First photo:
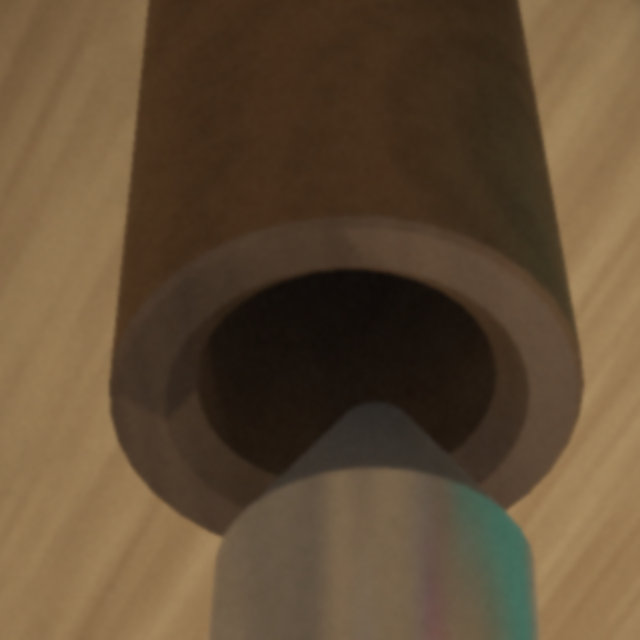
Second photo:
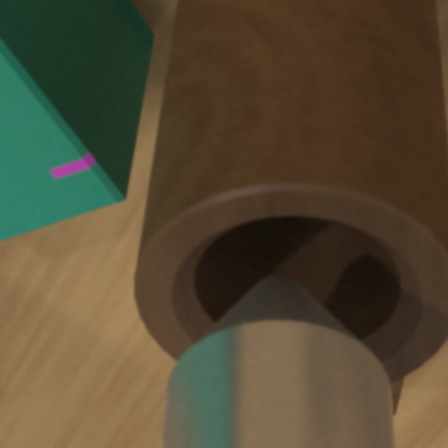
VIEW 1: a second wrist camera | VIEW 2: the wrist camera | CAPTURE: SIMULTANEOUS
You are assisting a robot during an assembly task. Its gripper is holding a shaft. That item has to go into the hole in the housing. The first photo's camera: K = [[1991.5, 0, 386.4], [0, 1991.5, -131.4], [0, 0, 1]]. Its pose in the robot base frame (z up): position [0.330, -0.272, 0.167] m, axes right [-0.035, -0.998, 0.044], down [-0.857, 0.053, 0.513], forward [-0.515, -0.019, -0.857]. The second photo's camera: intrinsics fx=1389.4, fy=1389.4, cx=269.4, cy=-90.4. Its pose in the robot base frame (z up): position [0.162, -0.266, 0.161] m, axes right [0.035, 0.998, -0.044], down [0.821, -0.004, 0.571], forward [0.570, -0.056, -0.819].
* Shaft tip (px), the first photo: [375, 426]
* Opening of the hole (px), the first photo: [347, 404]
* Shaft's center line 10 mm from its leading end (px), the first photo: [375, 581]
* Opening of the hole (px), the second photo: [296, 303]
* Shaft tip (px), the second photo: [277, 292]
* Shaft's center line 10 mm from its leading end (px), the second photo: [278, 400]
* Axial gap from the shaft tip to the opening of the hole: 0.3 mm
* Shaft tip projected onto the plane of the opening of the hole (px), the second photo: [277, 289]
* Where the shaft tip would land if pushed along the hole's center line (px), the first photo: [375, 422]
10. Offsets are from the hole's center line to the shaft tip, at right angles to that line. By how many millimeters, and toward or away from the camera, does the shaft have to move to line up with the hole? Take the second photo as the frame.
1.5 mm away from the camera.
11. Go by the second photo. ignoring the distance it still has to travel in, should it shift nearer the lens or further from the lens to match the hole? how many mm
further from the lens, 1.5 mm
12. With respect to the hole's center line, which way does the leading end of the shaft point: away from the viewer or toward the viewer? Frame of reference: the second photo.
Away
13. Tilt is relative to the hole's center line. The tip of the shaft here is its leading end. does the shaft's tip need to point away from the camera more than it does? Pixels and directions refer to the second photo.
no
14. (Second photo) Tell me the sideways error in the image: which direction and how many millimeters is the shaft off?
Left, 1.5 mm
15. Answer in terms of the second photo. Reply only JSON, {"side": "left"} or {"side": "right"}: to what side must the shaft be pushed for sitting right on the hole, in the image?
{"side": "right"}
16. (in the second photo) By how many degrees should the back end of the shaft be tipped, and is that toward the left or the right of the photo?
2°, toward the left.
